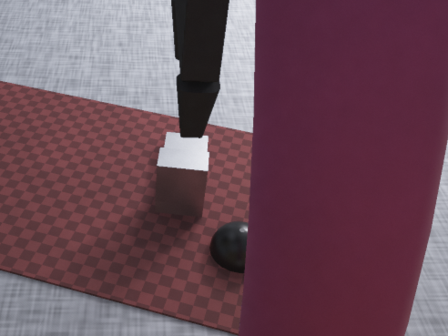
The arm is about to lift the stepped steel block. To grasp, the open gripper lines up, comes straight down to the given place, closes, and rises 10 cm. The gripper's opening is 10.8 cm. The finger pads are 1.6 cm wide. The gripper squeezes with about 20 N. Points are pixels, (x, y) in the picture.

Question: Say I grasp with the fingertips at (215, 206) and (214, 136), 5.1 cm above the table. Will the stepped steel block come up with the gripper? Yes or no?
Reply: No
